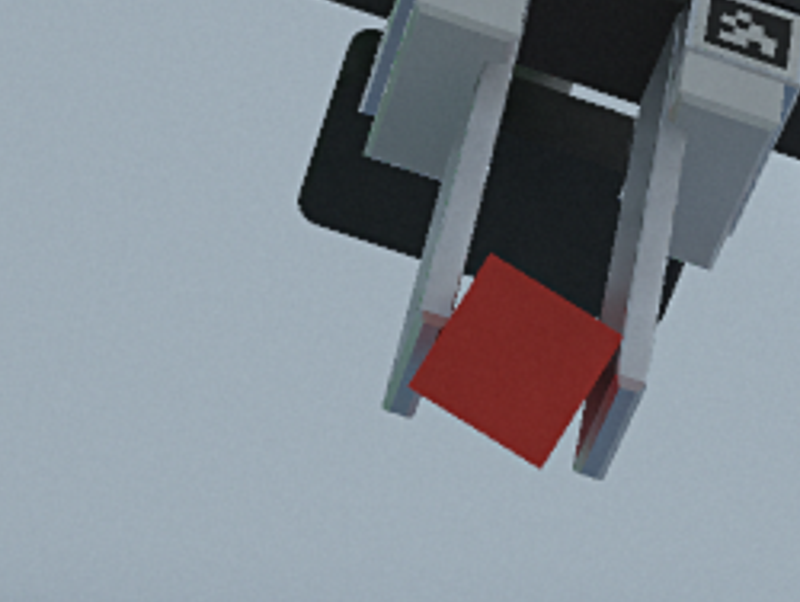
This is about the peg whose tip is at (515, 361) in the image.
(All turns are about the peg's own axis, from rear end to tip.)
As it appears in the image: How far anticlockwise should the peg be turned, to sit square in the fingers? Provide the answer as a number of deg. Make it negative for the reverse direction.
13.8
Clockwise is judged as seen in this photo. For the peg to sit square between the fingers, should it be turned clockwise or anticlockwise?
anticlockwise
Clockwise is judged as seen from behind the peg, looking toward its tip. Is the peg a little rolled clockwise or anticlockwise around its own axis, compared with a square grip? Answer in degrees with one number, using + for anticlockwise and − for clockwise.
13.8
